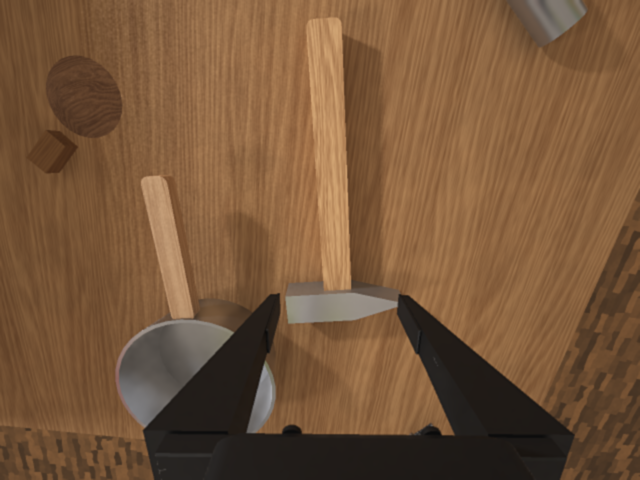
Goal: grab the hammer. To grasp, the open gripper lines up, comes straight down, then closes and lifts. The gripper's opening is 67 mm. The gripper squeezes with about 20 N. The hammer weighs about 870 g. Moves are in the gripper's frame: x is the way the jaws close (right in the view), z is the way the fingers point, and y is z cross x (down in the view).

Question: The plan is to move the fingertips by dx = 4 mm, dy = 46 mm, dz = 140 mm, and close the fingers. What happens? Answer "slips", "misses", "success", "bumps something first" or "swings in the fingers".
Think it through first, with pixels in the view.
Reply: Open fingertips: (303, 276) and (364, 276)
Their height above the table: 8 mm
Way in: clear.
The fingers overlap it by 16 mm from their tips.
Width at the pads: 29 mm
Once gripped, the pads press on it head-on.
Weight: about 870 g
Center of mass: (333, 287), 10 mm horizontally from the middle of where it's gripped
The pads can hold that.
Answer: success
